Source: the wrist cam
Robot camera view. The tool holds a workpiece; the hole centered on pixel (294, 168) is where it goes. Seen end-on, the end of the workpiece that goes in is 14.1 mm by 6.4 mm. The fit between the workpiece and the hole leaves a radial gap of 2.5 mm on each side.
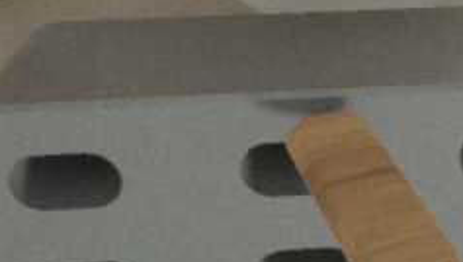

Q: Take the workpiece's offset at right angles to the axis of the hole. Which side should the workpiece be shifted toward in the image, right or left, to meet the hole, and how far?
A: Left, 3 mm
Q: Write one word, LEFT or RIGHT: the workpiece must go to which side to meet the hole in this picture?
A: LEFT
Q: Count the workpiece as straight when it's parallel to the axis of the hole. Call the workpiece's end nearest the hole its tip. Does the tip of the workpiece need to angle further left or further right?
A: Further right
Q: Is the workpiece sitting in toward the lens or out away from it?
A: in
